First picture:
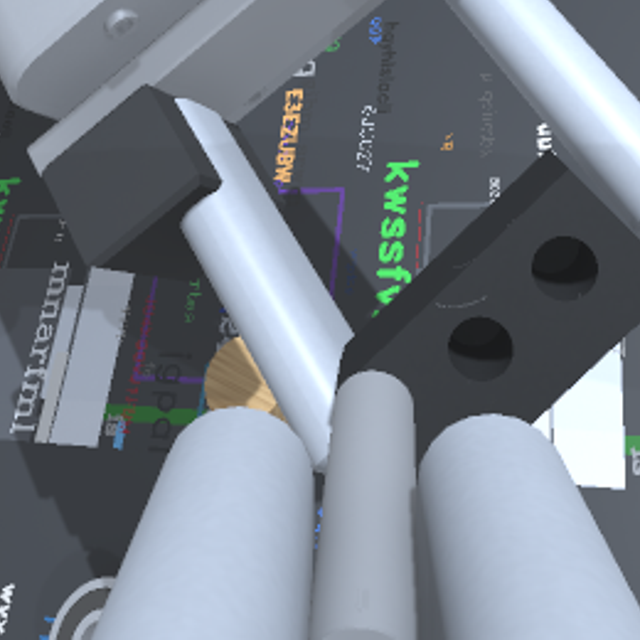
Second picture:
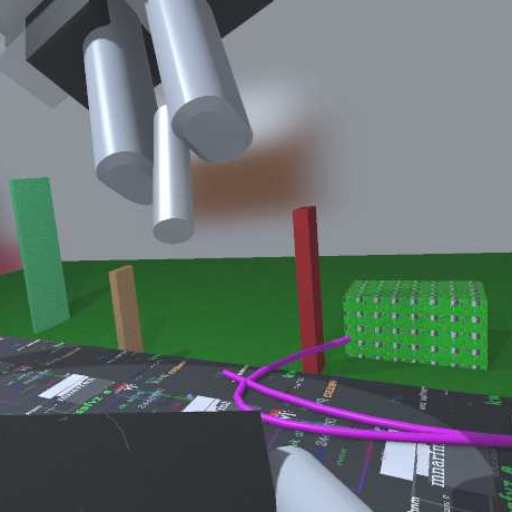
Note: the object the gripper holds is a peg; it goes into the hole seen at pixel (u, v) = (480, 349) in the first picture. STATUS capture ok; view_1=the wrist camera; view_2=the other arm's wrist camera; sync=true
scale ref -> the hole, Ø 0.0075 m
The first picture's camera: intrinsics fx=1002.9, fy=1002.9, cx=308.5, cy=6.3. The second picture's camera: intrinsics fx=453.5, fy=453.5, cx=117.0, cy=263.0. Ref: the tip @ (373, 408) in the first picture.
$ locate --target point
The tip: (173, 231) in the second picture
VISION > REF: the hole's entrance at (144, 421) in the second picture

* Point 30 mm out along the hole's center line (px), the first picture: (509, 471)
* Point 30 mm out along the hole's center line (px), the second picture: (134, 256)
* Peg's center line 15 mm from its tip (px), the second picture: (172, 168)
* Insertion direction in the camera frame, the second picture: [0.04, 0.88, -0.47]
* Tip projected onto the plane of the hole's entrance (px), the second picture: (193, 406)
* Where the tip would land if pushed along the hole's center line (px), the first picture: (379, 308)
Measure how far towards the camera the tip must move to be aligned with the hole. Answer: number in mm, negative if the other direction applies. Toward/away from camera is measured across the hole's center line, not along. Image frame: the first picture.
-5.5
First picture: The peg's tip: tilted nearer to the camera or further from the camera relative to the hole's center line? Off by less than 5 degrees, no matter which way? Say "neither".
Nearer
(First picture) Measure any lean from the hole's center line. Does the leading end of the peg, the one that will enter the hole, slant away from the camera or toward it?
toward
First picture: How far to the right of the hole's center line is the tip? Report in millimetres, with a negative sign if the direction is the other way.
-11.1
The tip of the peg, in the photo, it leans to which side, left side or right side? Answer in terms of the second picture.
left
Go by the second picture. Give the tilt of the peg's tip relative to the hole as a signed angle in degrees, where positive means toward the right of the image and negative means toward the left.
-4°
